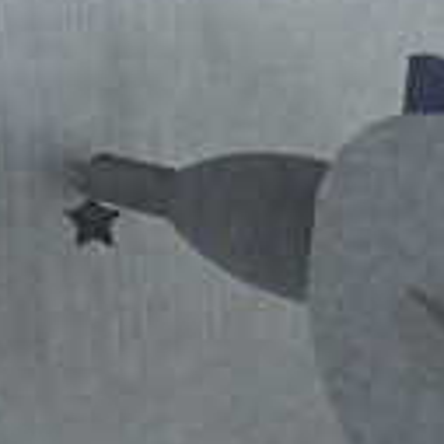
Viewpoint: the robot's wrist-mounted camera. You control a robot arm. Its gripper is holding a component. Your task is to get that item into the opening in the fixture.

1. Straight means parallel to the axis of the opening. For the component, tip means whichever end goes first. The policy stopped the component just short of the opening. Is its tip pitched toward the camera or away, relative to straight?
Its tip is pitched toward the camera.

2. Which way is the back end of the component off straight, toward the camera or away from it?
Away from the camera, by 7°.

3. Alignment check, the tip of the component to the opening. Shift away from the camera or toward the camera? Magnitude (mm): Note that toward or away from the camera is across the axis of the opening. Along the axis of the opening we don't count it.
away, 1.2 mm

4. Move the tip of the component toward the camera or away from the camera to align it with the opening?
away

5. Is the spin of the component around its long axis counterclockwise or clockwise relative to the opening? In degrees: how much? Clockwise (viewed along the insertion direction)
clockwise, 20°

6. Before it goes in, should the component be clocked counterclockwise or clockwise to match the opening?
counterclockwise

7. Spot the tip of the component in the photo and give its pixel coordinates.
[91, 176]

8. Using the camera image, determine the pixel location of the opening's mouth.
[93, 221]

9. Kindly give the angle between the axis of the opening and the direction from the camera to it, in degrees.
29°

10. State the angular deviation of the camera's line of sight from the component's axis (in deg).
36°

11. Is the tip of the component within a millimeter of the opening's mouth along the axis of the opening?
yes

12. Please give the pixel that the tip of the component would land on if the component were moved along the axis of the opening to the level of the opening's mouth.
[88, 175]
